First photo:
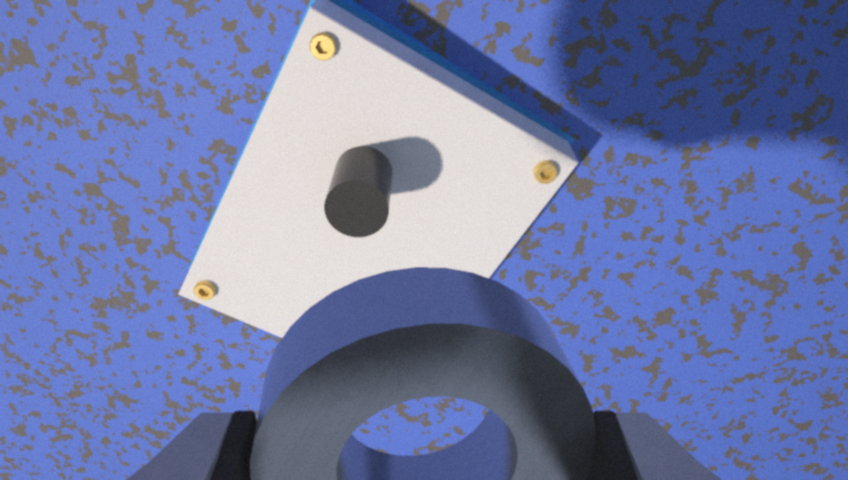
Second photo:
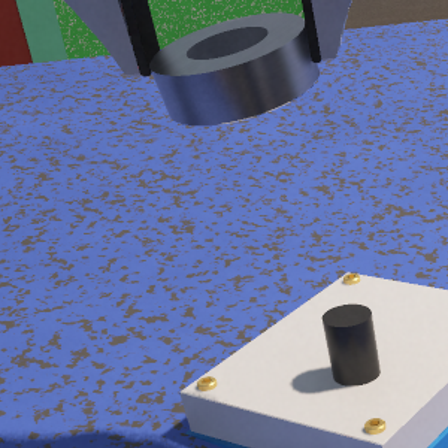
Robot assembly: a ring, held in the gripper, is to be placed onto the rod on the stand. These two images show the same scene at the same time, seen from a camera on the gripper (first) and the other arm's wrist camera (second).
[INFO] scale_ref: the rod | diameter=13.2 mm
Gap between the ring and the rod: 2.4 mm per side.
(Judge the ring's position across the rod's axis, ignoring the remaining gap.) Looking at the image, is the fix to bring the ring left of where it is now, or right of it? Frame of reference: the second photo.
The fix is to bring it right.
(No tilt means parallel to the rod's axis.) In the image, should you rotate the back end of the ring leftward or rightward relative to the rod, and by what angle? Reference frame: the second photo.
Rightward, 7.8°
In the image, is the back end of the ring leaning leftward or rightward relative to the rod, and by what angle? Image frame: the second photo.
Leftward, 7.8°
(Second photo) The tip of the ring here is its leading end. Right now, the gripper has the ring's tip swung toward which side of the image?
Right
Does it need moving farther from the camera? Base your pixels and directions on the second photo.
Yes.
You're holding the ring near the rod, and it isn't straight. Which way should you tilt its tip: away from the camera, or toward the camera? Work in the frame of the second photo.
toward
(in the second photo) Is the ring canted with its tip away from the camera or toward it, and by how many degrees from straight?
Tip away from the camera, 3.6°
